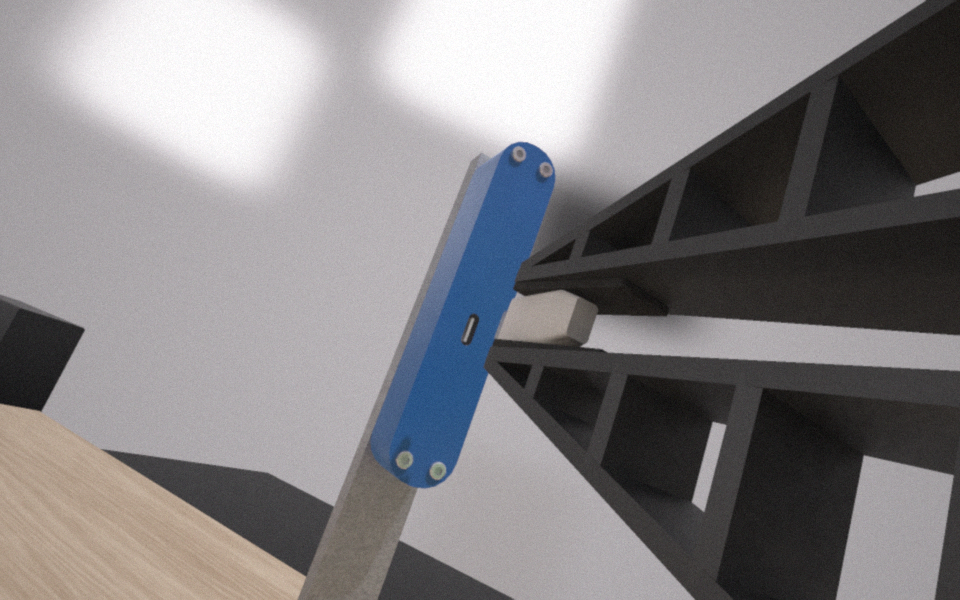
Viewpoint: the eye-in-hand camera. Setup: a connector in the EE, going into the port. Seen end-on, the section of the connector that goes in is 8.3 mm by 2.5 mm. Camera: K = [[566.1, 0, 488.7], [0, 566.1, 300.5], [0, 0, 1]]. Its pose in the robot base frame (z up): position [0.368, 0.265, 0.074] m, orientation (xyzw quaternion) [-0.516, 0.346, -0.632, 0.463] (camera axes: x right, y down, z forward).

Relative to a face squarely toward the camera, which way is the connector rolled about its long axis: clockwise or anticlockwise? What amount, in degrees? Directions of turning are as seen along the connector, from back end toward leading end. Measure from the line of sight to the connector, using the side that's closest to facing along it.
Clockwise, 27 deg
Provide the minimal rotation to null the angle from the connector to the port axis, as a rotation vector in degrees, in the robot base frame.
[0, 0, 0]
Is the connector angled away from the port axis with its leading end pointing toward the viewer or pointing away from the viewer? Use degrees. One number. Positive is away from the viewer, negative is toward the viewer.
0
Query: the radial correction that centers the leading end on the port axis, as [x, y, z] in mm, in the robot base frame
[0.0, 0.0, 0.0]
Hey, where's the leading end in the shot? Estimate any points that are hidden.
(503, 326)
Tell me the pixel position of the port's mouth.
(470, 329)
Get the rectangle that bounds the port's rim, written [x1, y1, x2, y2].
[461, 313, 479, 345]
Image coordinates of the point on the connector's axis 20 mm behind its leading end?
(547, 323)
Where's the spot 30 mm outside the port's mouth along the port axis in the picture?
(524, 325)
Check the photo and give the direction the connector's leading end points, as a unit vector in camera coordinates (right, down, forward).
[-0.42, 0.08, 0.91]
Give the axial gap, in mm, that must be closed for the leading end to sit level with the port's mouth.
19.8 mm
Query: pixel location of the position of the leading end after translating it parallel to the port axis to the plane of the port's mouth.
(470, 329)
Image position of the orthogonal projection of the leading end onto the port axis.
(503, 327)
